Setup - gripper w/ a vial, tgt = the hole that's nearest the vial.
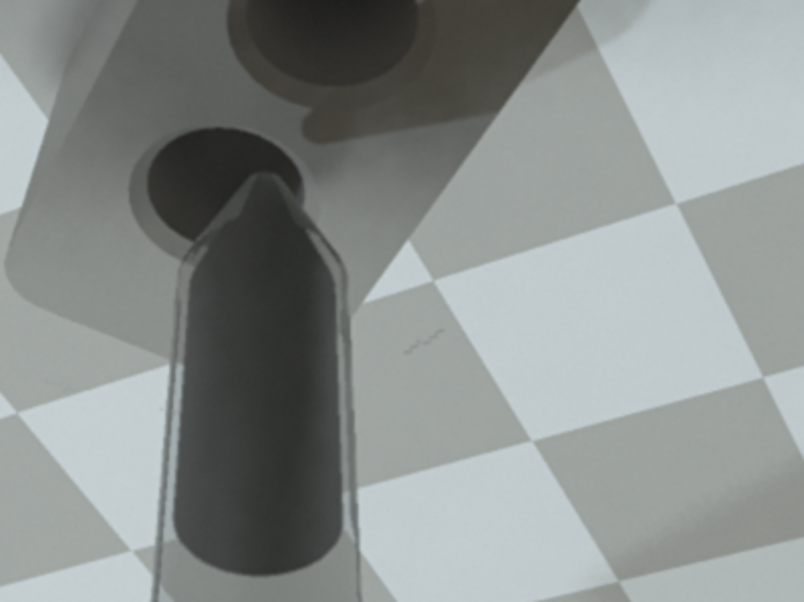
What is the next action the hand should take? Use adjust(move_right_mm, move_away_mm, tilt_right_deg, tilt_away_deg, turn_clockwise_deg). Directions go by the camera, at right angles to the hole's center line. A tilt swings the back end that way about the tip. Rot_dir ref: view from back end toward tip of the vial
adjust(-3.8, 6.7, -4, 1, 0)
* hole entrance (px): [223, 200]
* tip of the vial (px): [264, 187]
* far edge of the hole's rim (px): [215, 259]
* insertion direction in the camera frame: [0.10, -0.58, 0.81]
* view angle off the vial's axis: 39°
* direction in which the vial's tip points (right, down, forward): [0.03, -0.57, 0.82]
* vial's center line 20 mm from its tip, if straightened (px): [244, 332]
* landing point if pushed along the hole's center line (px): [268, 156]
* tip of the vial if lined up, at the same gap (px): [218, 232]
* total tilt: 4°
